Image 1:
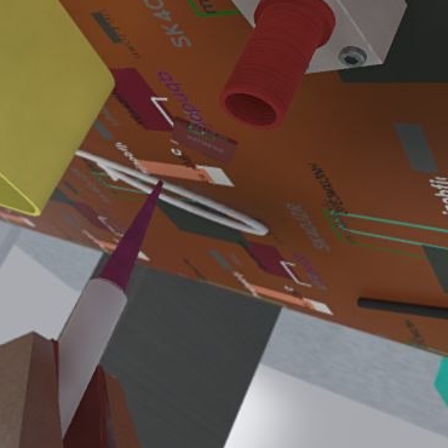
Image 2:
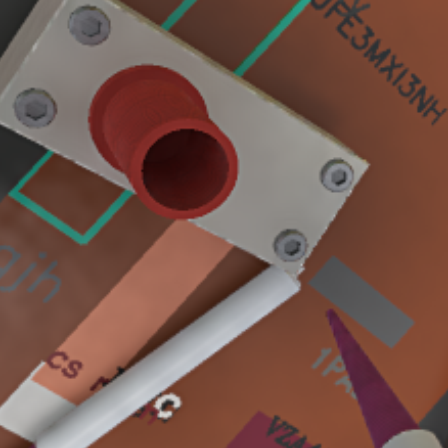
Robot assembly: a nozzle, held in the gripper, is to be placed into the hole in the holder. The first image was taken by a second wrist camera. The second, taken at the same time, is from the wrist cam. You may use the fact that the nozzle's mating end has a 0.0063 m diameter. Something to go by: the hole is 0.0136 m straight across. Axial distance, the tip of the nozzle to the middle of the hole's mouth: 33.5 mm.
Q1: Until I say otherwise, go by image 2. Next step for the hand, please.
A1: Tilt the nozzle's back end 12.9° toward the top of the picture, pivoting on its tip. Shift the nozzle 11.4 mm left and 12.8 mm toward the top of the picture. Then push it straight in.
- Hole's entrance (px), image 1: (250, 109)
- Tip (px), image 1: (160, 182)
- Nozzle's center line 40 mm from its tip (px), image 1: (82, 342)
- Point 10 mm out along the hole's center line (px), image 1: (234, 141)
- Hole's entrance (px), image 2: (186, 170)
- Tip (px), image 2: (330, 312)
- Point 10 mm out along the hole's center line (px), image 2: (200, 189)
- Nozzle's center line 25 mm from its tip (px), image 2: (395, 434)
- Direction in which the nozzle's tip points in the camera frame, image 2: [-0.44, -0.53, 0.73]
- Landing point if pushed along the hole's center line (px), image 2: (263, 231)
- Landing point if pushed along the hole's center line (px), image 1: (221, 65)
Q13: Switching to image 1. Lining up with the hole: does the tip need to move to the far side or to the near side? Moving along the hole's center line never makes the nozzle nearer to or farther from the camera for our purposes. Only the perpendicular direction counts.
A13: Far side
